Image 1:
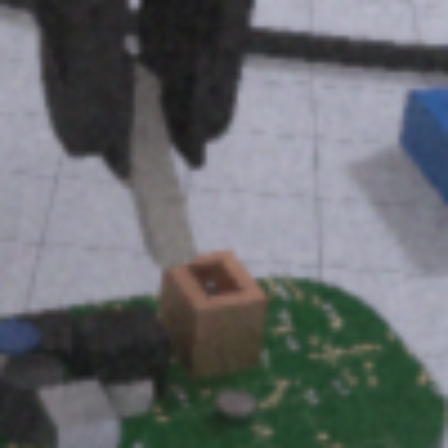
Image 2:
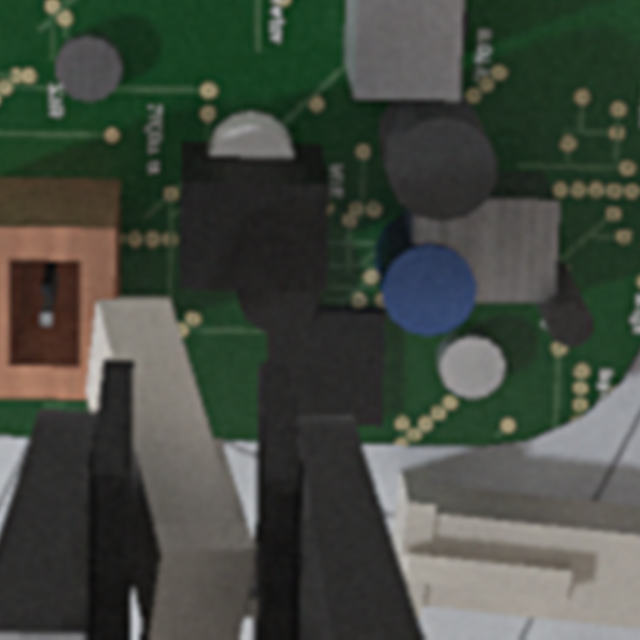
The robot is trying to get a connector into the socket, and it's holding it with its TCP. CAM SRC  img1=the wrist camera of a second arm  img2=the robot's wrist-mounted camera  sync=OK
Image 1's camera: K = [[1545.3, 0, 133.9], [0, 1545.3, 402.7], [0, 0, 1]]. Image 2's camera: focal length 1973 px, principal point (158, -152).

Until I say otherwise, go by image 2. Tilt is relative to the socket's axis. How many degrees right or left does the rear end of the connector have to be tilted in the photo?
14.3° left.

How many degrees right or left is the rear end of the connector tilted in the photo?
14.3° right.

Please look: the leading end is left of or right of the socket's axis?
right

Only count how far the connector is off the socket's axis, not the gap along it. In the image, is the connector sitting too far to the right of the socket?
Yes

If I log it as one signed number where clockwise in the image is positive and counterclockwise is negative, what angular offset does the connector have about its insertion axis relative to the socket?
4.3°

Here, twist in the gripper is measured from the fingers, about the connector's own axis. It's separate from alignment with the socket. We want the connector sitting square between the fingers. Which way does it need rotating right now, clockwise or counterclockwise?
It needs rotating counterclockwise, by 6.1°.

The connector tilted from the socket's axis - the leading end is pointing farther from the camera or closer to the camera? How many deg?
closer, 14.8°

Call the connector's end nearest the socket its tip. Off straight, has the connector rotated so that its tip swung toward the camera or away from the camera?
Toward the camera
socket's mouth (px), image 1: (214, 278)
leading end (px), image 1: (172, 258)
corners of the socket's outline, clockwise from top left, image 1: (184, 265), (221, 260), (244, 291), (207, 297)
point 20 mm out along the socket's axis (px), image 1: (228, 125)
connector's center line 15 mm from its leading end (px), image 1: (141, 136)
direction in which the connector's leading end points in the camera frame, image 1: [0.25, 0.87, 0.42]
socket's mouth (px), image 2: (44, 313)
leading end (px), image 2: (126, 341)
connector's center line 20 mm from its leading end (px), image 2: (191, 583)
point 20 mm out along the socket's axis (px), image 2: (15, 457)
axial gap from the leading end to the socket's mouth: 3 mm
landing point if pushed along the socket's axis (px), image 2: (128, 319)
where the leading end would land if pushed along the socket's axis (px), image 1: (170, 283)

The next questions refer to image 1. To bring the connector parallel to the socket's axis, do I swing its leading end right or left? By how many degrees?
left, 17.9°

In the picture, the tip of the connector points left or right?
right
